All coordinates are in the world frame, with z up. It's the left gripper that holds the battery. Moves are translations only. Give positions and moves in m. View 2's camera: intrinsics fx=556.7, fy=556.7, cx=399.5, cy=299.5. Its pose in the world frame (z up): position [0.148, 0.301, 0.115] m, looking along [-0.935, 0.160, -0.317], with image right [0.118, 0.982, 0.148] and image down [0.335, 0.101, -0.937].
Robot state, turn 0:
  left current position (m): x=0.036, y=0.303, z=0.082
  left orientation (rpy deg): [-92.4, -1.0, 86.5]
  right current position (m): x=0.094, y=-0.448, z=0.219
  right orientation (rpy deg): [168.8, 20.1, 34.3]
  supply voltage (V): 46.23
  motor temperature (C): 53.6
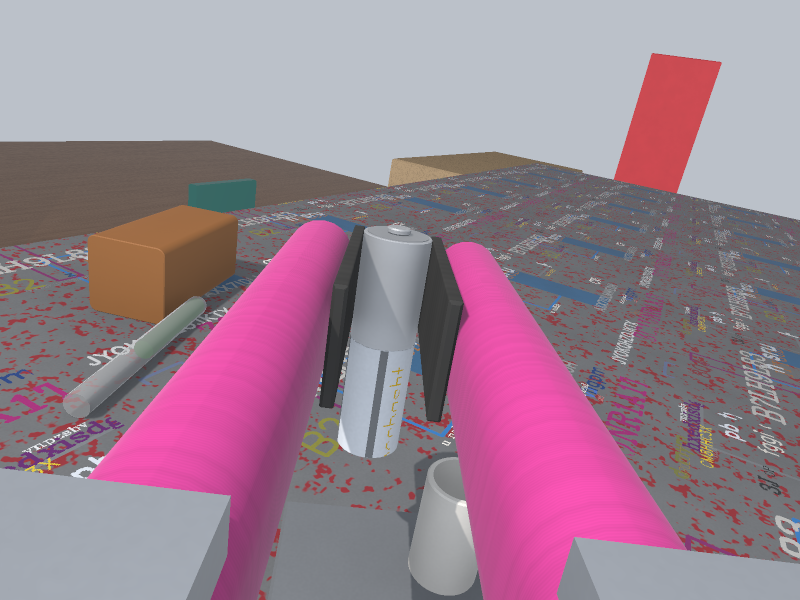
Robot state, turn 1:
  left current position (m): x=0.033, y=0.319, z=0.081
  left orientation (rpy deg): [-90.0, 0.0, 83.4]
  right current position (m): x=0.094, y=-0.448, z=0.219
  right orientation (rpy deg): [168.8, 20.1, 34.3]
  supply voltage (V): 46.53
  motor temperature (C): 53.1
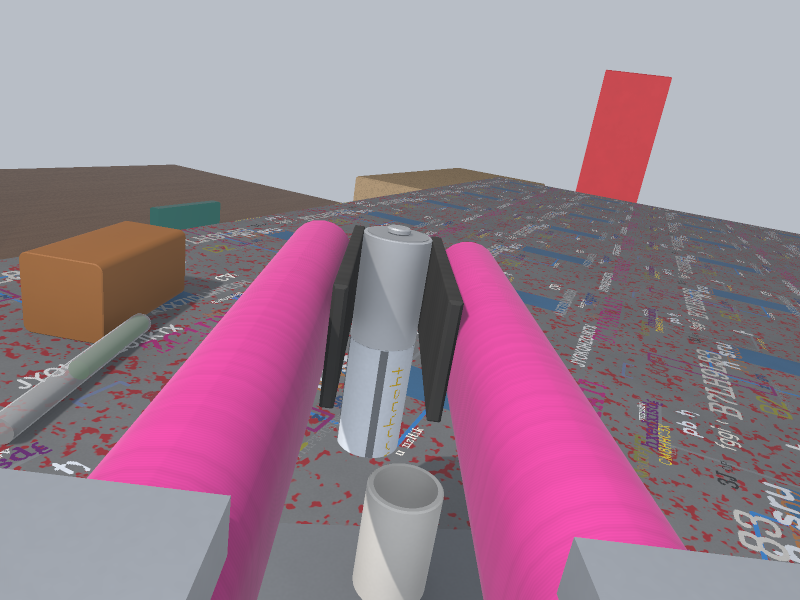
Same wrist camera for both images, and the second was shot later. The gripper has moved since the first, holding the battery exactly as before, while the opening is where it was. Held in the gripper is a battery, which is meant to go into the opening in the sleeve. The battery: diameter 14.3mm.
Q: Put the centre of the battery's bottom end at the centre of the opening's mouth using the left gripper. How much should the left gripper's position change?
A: x=0.008, y=0.009, z=-0.006
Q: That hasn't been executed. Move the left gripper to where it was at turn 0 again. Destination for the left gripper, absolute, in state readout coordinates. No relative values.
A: x=0.036, y=0.303, z=0.082
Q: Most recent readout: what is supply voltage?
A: 46.53 V
